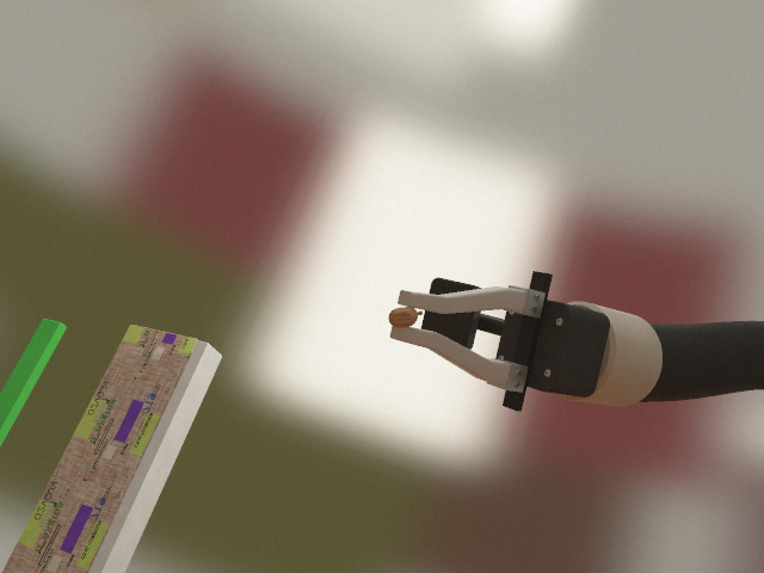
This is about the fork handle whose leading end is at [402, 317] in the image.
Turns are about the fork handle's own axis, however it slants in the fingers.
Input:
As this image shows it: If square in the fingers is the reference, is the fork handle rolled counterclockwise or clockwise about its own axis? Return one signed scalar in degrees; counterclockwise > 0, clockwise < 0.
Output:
18

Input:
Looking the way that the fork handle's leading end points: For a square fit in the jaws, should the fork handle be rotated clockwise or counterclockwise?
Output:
Counterclockwise

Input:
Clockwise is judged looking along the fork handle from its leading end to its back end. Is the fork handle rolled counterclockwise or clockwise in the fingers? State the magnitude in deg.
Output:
Counterclockwise, 18°
